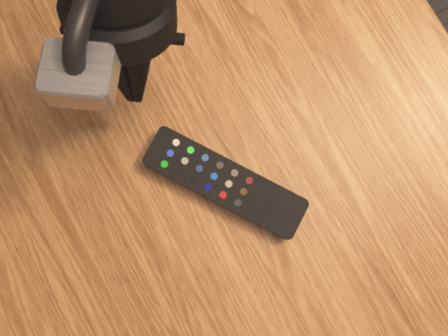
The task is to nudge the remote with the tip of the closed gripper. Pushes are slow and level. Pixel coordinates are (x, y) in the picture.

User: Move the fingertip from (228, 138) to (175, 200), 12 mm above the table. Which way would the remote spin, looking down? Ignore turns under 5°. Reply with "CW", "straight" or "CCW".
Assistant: CCW
